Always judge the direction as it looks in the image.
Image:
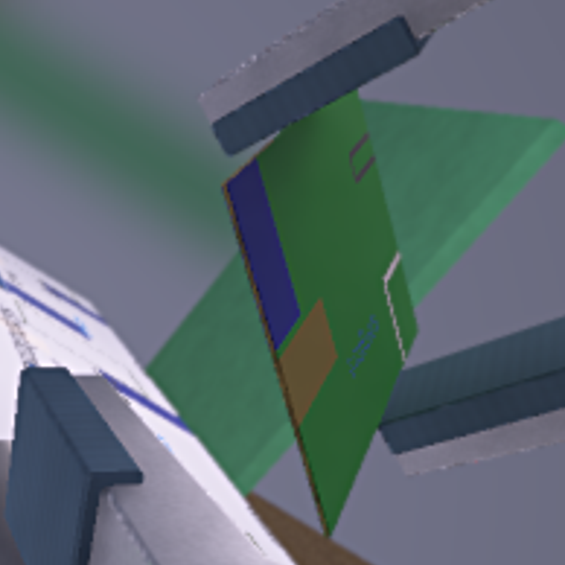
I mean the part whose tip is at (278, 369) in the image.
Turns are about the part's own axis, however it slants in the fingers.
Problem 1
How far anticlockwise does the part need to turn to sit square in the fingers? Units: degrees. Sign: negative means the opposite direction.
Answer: 11

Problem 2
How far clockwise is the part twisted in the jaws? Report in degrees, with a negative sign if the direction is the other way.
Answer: 11
